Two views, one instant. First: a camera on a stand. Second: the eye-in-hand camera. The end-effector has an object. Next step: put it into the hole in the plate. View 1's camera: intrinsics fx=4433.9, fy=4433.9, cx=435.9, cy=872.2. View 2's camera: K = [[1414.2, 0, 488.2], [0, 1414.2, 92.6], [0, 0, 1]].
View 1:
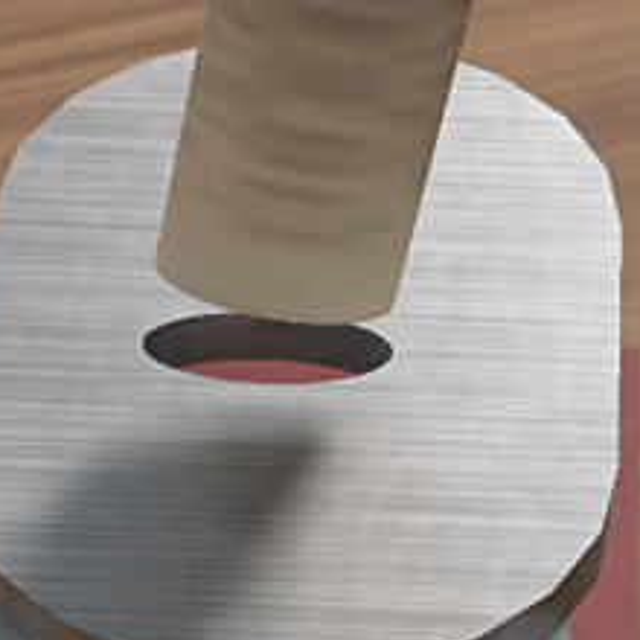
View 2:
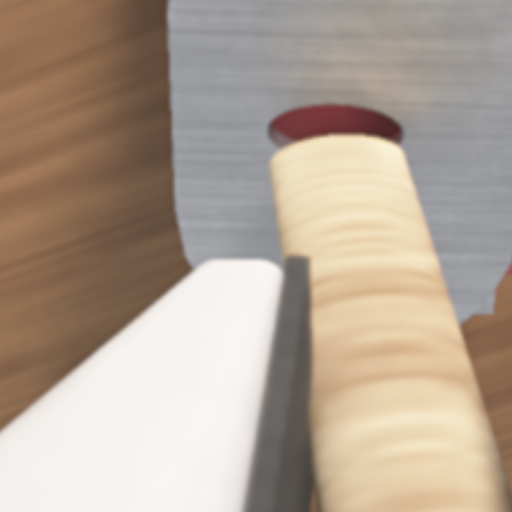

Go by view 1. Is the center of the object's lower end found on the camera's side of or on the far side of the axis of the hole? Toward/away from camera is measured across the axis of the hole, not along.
Camera's side

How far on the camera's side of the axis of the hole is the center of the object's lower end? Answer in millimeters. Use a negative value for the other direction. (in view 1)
1

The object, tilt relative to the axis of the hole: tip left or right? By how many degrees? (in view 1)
10 degrees left

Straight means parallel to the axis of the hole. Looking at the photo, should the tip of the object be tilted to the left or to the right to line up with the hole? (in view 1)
To the right.

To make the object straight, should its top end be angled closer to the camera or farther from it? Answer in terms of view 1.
It should be angled farther from the camera.
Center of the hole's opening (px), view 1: (267, 347)
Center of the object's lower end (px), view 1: (272, 293)
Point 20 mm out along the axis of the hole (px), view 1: (266, 1)
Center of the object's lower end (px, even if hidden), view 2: (335, 157)
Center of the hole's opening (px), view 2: (335, 132)
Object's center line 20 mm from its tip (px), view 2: (365, 285)
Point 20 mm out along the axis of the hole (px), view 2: (318, 233)
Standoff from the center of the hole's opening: 4 mm
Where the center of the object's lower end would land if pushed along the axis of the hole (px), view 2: (338, 140)
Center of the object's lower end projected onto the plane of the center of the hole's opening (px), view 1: (272, 357)

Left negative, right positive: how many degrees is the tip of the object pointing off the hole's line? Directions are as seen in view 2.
-11°

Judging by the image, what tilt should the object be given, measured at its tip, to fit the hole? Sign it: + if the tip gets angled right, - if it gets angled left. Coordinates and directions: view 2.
11°
